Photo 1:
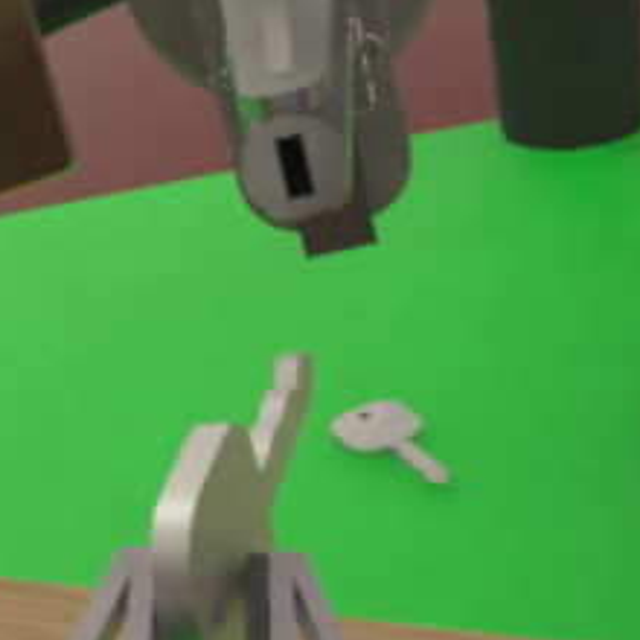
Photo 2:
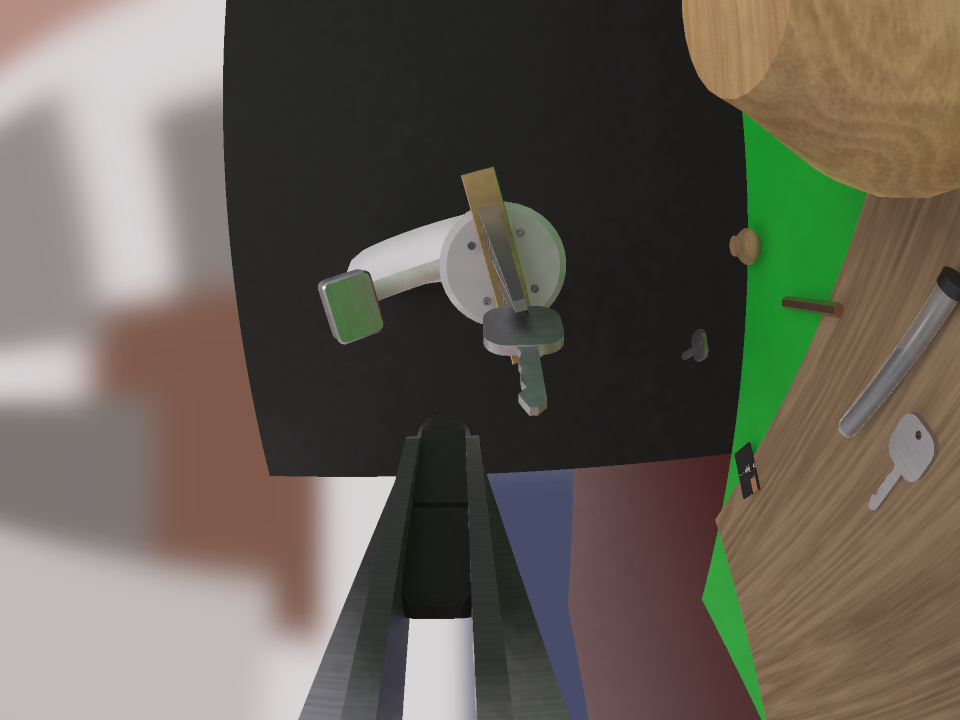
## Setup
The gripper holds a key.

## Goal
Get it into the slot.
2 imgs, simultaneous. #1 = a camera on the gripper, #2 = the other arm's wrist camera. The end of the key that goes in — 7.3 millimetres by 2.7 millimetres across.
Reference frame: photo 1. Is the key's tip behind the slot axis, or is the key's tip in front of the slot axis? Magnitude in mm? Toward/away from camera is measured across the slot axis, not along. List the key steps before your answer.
Photo 1: tip at (302,359), slot at (294,166)
Photo 2: tip at (534,411), slot at (444,439)
Let g be the gap along the axis, d the offset away from photo 1's camera, and s the offset to the right in photo 1
s ≈ -0.8 mm
In photo 1 it looks 24.0 mm out along the axis: 0.31 g + 0.95 d + 0.01 s = 24.0
In photo 2 it looks 8.2 mm out along the axis: 0.48 g + 0.2 d - 0.85 s = 8.2
Solving: g = 5.9 mm, d = 23.3 mm
Final answer: behind, 23.3 mm
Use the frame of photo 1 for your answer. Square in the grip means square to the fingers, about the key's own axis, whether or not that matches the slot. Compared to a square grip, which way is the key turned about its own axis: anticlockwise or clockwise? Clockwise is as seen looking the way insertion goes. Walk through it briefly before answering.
Across its tip, its midline runs from (291,360) to (312,359)
Square in the fingers, that would run from (291,358) to (312,361)
So it's rolled about 14° anticlockwise
Final answer: anticlockwise
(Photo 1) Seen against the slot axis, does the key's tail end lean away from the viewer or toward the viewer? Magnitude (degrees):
away, 5°
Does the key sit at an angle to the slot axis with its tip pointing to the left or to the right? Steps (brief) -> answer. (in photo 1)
Tip at (302,359)
50 mm back along its center line: (201,616)
If it were straight, that would be at (316,583)
The difference has a component of 118.8 px to the left
At about 10.29 px/mm, that's 118.8 / 10.29 = 11.5 mm
Its tail end leans asin(11.5 / 50) = 13° that way, so its tip points to the right
Final answer: right
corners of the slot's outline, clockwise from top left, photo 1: (273,139), (301,132), (315,194), (287,200)
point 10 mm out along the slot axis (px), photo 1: (296,194)
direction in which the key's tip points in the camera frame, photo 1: [0.22, -0.49, 0.84]
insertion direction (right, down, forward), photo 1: [0.00, -0.42, 0.91]
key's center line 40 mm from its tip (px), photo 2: (523,332)
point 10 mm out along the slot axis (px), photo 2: (445,421)
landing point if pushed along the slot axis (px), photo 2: (537,422)
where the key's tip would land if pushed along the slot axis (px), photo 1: (300,339)
